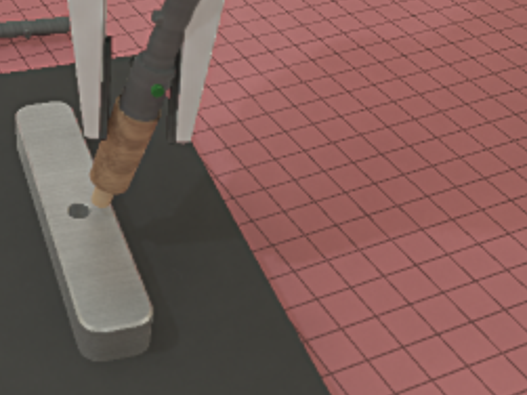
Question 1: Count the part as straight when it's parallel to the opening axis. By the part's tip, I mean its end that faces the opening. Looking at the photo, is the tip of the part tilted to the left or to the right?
To the left.
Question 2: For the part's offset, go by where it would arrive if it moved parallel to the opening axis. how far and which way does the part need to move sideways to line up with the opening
5.7 mm left
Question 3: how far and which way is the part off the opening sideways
5.7 mm right
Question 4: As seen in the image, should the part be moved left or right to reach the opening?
Left
